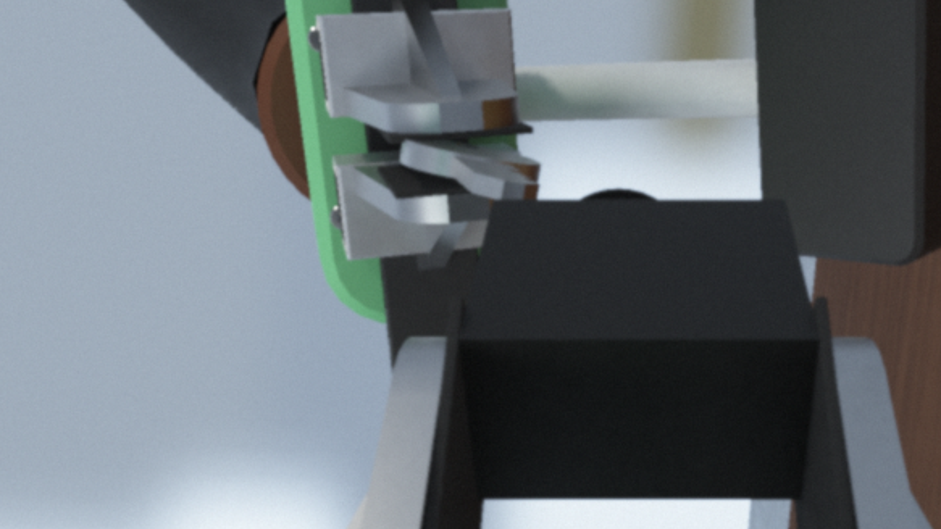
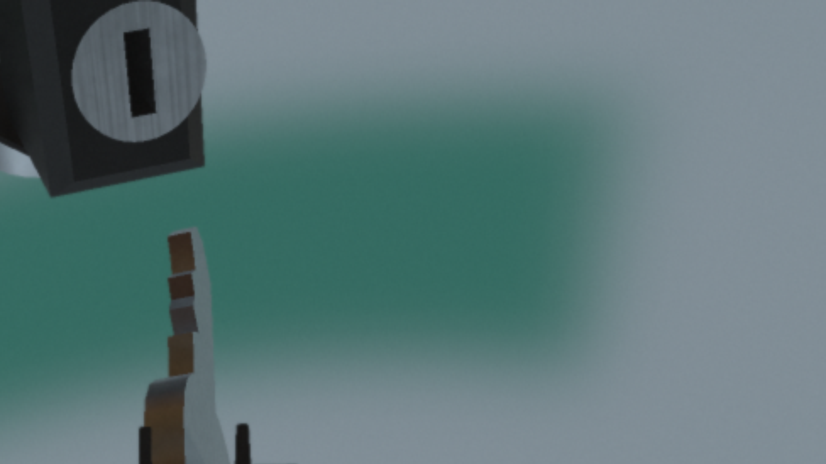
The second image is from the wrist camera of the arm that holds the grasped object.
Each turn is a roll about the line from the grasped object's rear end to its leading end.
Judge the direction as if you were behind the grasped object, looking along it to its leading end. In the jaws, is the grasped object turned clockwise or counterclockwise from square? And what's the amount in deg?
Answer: Counterclockwise, 14°
